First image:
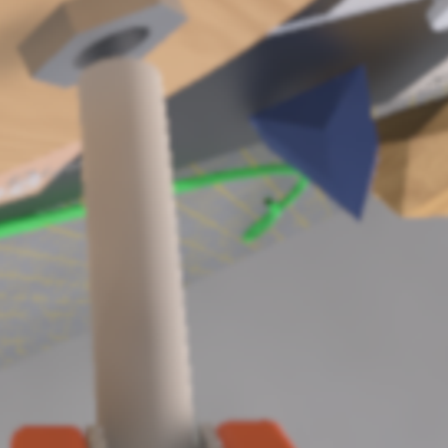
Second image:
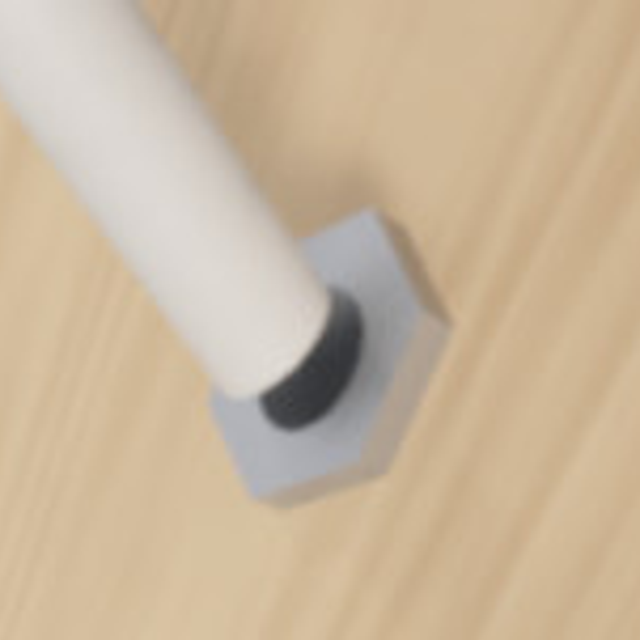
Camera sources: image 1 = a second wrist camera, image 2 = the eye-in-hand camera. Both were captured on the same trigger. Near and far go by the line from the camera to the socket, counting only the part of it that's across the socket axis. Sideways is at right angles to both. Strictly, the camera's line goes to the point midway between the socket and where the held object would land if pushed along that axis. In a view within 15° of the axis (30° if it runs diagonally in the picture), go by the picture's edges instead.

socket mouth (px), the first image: (111, 48)
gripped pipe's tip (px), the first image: (119, 81)
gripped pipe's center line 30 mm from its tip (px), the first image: (143, 412)
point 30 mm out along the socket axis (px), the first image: (254, 362)
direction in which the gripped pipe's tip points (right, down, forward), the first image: [-0.01, -0.86, 0.51]
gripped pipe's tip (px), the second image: (272, 339)
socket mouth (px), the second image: (308, 359)
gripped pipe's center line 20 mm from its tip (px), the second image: (74, 56)
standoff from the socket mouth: 3 mm
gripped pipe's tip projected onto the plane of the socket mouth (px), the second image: (303, 353)
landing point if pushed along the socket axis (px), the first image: (105, 50)

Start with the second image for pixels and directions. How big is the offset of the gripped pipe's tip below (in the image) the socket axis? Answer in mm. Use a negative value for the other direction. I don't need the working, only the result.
0

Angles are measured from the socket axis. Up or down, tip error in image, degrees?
Down 22°

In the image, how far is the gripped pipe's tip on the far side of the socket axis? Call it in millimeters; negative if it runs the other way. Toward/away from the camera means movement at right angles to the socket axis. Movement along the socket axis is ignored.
1
